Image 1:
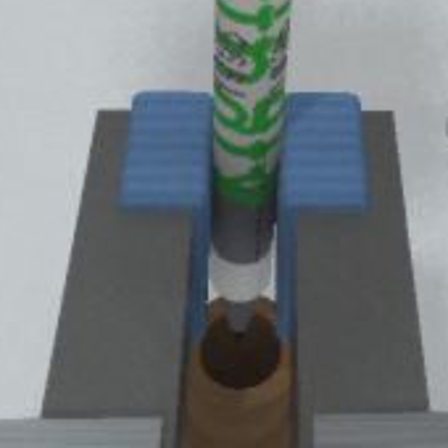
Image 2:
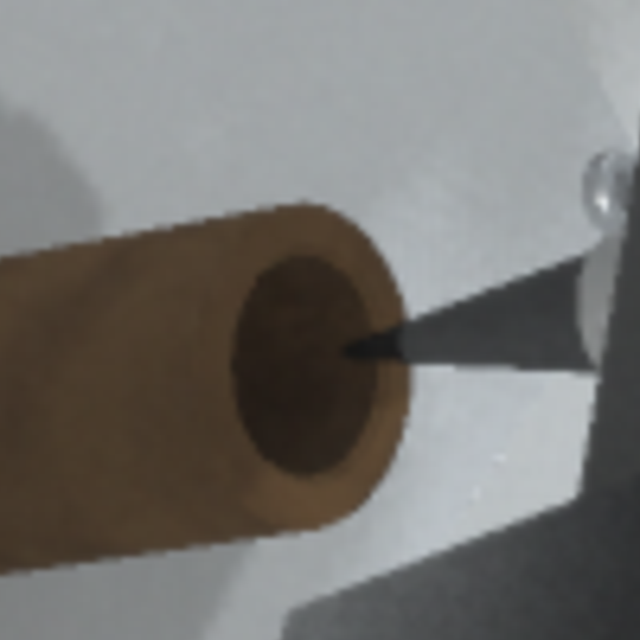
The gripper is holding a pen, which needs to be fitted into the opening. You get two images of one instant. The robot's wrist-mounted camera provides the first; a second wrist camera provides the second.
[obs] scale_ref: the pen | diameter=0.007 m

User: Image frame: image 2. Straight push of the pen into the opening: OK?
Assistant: Yes. It's lined up and straight, so guide it straight in.
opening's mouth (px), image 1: [240, 347]
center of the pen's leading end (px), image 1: [237, 339]
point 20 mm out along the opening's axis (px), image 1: [243, 266]
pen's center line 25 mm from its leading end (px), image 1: [242, 233]
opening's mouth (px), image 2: [314, 363]
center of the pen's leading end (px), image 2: [346, 351]
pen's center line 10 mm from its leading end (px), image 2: [516, 324]
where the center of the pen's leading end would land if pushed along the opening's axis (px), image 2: [308, 358]
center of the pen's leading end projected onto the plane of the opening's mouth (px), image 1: [237, 348]
